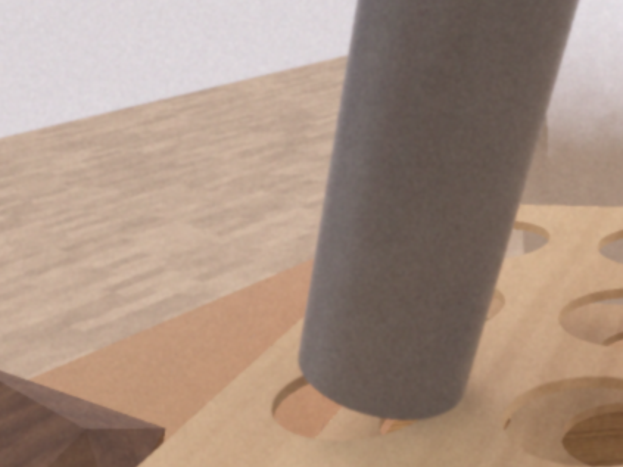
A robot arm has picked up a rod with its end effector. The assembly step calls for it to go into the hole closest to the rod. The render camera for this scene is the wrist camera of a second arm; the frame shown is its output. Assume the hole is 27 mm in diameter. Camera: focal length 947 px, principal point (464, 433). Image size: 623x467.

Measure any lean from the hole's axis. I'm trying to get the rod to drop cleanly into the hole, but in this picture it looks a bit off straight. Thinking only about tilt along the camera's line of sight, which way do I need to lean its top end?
Away from the camera
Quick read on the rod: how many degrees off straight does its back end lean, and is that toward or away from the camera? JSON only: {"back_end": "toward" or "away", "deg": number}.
{"back_end": "toward", "deg": 8}
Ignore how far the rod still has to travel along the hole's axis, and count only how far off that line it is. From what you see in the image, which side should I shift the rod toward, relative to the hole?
The left
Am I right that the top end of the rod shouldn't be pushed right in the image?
Yes
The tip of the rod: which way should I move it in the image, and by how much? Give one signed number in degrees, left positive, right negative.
-17°
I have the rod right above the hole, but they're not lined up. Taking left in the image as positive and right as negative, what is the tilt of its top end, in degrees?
-17°
